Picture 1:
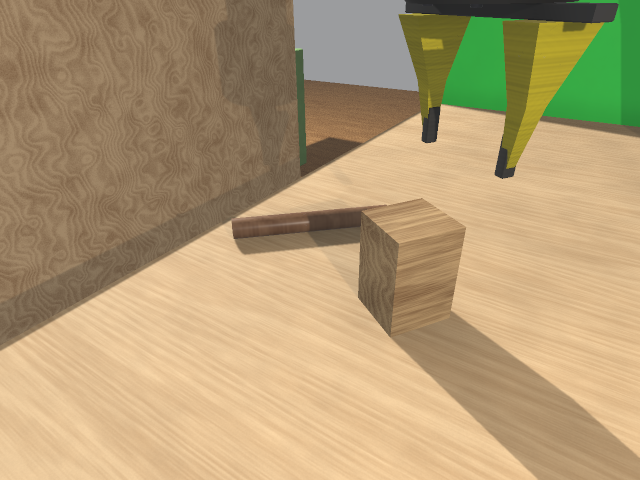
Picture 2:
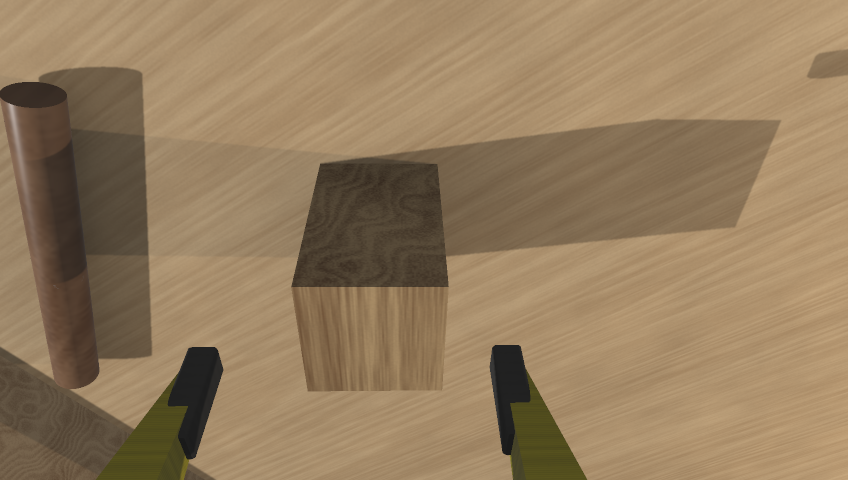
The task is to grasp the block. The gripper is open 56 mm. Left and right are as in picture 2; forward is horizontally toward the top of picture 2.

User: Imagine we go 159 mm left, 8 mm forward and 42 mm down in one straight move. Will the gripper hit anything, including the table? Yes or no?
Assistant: No
